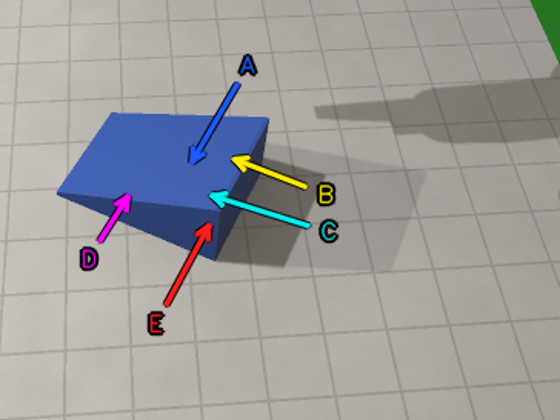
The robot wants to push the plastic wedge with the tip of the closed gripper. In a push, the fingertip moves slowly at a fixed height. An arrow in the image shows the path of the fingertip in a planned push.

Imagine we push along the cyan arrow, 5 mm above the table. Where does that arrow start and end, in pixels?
From (308, 225) to (212, 195)

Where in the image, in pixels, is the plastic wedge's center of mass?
(183, 176)

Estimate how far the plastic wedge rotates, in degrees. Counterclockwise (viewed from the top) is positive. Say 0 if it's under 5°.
0
